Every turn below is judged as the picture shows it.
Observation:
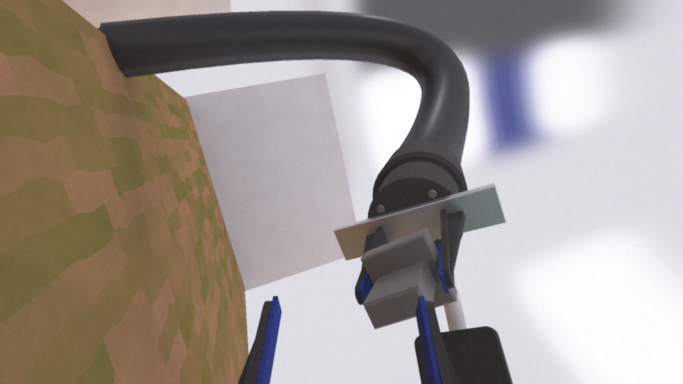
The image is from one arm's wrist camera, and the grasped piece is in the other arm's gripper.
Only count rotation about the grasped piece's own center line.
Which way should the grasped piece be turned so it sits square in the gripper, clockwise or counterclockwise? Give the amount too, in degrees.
Clockwise, 8°
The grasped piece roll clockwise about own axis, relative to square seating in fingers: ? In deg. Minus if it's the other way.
-8
